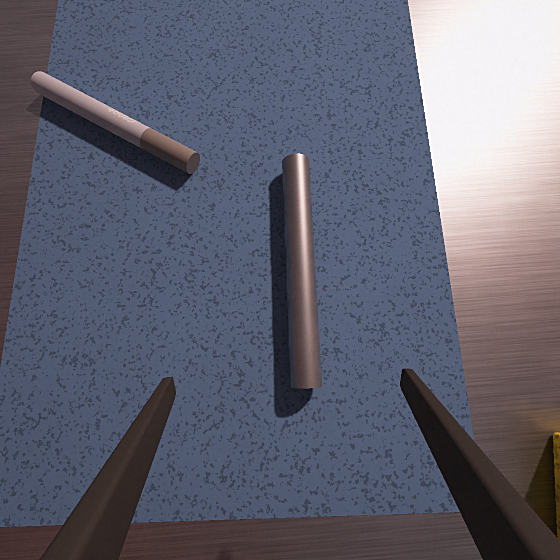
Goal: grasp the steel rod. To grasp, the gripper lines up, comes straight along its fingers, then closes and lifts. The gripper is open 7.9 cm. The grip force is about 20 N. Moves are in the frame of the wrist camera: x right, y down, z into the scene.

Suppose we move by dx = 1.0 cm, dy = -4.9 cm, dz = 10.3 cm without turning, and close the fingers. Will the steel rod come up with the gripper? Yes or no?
Yes

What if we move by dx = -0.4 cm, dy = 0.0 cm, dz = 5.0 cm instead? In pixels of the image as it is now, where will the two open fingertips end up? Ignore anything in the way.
(199, 352) and (355, 347)

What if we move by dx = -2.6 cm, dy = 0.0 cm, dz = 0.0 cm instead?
(99, 385) and (325, 377)

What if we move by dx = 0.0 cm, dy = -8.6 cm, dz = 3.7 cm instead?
(201, 173) and (370, 167)

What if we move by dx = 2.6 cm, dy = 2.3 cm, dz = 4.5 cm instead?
(259, 401) and (419, 395)
